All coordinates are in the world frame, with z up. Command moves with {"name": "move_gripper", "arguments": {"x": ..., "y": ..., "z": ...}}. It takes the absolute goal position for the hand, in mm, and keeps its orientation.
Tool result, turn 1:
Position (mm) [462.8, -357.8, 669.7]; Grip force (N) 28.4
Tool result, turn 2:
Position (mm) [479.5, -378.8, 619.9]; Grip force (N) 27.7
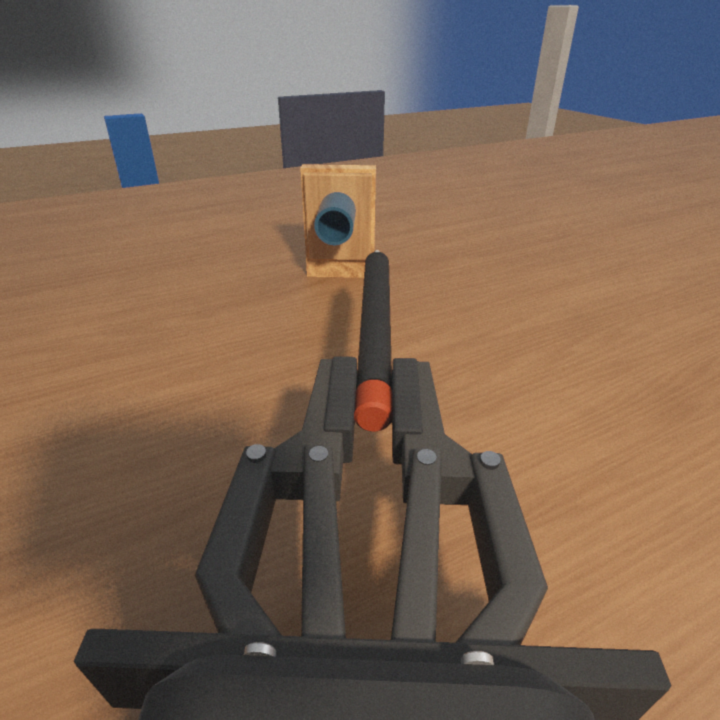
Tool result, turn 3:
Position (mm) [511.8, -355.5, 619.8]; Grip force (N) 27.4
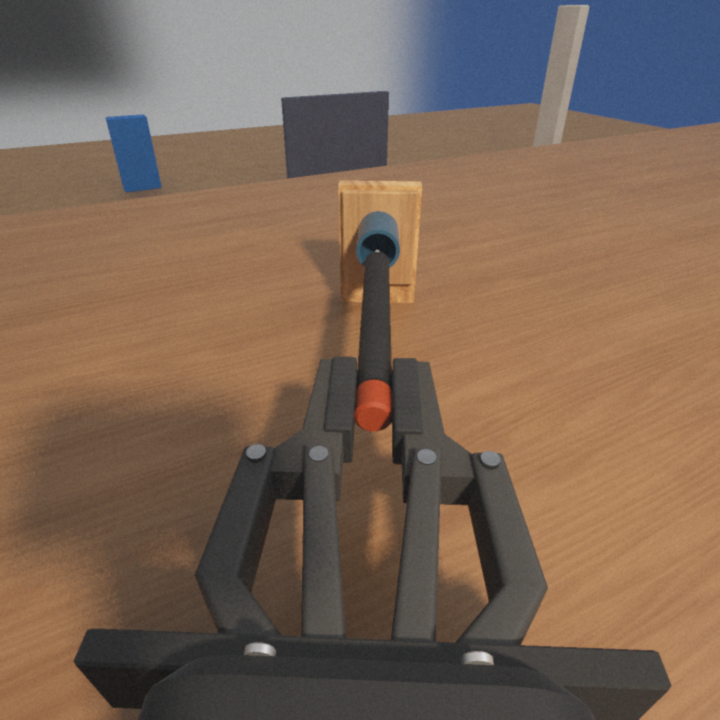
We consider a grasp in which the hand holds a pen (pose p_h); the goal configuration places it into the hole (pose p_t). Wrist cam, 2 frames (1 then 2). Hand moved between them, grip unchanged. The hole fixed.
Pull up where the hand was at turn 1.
[462.8, -357.8, 669.7]
